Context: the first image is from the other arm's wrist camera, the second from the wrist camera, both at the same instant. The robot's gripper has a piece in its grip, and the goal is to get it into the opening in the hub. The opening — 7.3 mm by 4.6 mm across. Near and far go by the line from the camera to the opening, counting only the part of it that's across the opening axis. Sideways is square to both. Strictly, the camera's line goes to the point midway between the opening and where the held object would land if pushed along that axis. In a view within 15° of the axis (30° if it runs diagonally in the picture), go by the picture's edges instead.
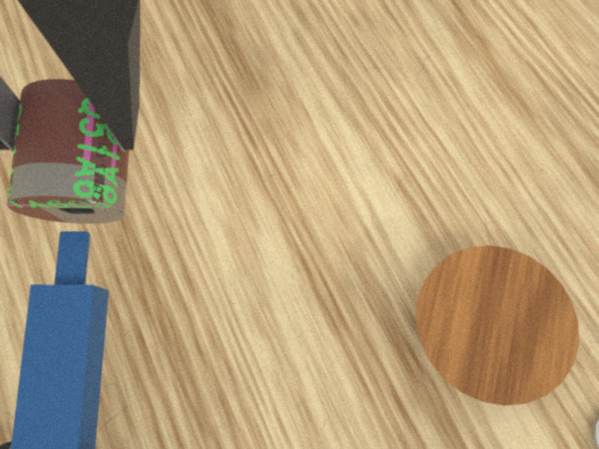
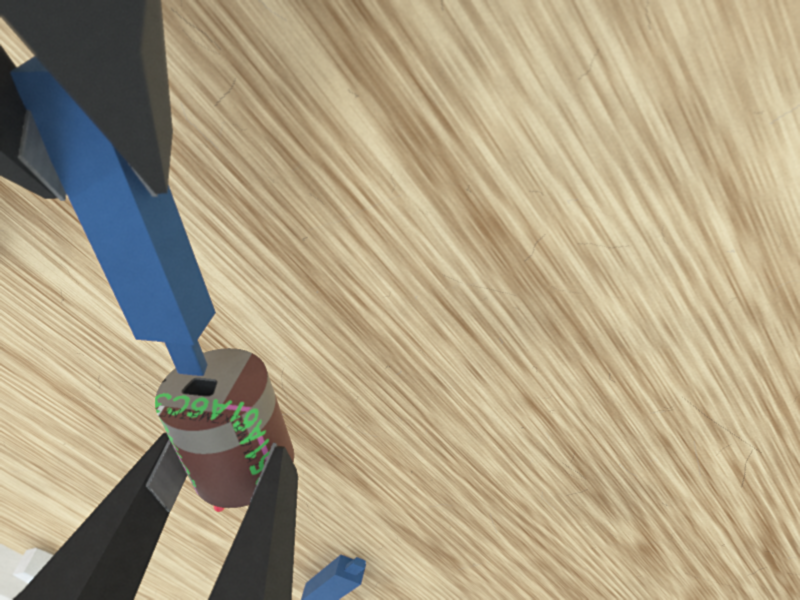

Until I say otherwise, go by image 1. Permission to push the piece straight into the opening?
Yes. It's lined up and straight, so slide it straight in.
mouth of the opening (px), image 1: [78, 210]
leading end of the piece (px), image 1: [76, 233]
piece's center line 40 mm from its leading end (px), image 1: [57, 418]
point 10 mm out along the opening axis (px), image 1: [74, 254]
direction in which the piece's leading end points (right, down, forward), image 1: [0.01, -0.97, 0.23]
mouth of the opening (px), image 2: [200, 386]
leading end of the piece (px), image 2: [194, 369]
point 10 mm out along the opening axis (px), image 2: [186, 353]
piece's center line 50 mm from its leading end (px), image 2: [107, 163]
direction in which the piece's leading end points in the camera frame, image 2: [0.12, 0.77, 0.63]
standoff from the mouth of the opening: 5.1 mm
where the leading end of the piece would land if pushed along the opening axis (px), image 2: [201, 385]
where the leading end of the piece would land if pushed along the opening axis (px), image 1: [79, 211]
